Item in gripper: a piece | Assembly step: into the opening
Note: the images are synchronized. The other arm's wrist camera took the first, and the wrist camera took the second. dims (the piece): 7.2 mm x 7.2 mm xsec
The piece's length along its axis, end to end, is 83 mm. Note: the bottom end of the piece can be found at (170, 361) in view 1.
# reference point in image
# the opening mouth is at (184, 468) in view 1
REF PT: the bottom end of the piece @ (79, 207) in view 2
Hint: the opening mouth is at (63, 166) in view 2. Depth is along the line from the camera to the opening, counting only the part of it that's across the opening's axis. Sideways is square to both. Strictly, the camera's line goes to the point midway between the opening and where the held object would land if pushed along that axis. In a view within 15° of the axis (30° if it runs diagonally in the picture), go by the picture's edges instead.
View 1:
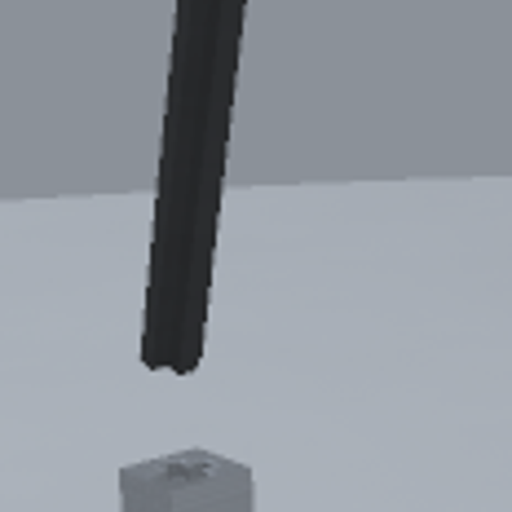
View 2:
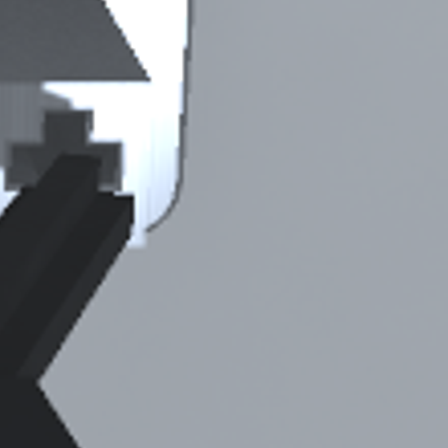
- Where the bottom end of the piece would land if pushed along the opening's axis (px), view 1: (178, 471)

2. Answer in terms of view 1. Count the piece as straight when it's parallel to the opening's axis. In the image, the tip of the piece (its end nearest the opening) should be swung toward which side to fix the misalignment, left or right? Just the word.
right

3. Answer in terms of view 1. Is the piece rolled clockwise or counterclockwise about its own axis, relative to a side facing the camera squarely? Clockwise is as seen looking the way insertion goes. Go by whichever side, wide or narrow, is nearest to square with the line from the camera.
Counterclockwise
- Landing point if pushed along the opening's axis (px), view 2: (55, 149)

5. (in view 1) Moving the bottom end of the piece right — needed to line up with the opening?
Yes

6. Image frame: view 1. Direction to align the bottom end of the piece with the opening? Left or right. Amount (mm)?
Right, 1 mm
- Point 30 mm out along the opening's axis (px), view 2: (121, 308)
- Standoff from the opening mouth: 14 mm
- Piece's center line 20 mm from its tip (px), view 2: (11, 301)

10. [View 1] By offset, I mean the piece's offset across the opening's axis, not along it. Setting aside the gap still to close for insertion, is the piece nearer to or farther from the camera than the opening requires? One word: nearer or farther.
nearer
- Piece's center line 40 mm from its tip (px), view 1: (206, 41)
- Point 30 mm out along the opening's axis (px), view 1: (167, 226)

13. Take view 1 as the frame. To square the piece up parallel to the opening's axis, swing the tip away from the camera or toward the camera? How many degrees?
Toward, 16°

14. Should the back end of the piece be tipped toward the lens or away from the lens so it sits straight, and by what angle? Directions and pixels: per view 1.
Away from the lens, 16°

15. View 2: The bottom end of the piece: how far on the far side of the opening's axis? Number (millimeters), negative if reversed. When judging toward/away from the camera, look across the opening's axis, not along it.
-1

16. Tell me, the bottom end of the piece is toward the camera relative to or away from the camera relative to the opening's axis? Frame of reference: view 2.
Toward
